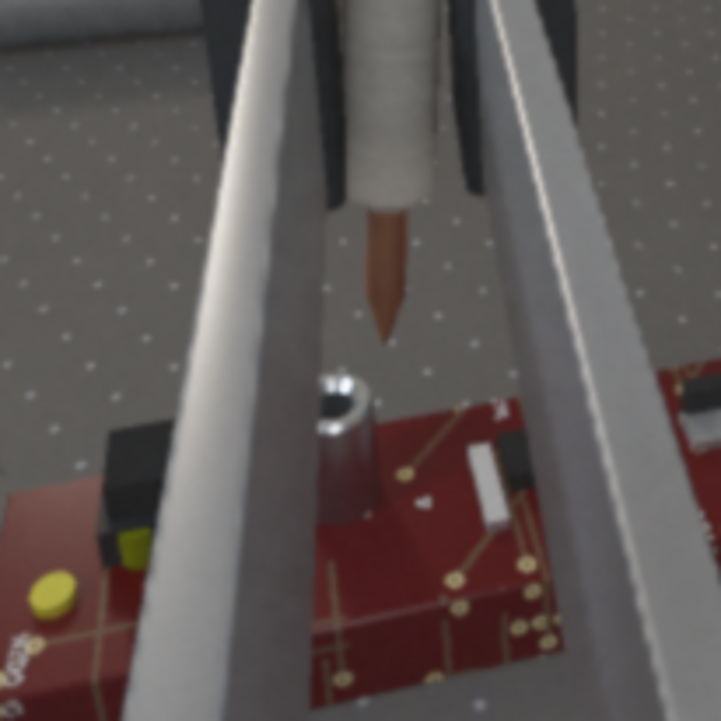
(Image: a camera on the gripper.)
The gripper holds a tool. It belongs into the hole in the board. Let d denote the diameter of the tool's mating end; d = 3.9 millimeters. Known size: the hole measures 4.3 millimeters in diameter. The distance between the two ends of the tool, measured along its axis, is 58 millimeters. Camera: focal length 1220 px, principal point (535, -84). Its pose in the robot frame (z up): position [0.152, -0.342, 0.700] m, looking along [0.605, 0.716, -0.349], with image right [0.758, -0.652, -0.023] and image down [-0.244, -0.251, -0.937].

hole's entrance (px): (332, 399)
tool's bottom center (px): (384, 343)
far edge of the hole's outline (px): (331, 385)
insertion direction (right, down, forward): [0.02, 0.94, 0.35]
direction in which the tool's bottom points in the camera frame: [-0.06, 0.94, 0.32]
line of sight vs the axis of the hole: 49°
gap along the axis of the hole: 7.6 mm
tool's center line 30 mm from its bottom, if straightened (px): (363, 75)
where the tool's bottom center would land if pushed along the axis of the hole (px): (389, 403)
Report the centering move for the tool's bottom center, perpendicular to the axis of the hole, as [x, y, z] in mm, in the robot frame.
[-4.0, 4.4, 0.0]
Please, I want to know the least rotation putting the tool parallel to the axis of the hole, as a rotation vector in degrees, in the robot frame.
[-2, -5, 0]
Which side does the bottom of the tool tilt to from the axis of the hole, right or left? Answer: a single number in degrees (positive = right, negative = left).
-5
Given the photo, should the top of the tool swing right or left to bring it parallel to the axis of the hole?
left
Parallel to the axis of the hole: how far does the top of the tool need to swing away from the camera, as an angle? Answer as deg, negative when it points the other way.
-1
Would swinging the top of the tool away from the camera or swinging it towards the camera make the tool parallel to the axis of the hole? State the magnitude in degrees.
towards, 1°
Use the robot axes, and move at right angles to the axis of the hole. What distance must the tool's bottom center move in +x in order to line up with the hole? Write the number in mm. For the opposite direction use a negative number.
-4.0
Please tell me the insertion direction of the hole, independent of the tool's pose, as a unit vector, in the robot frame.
[0.00, 0.00, -1.00]
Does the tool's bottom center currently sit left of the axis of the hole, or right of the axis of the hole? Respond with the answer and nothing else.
right
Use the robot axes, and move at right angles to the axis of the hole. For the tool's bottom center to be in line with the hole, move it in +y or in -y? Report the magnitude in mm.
+y, 4.4 mm
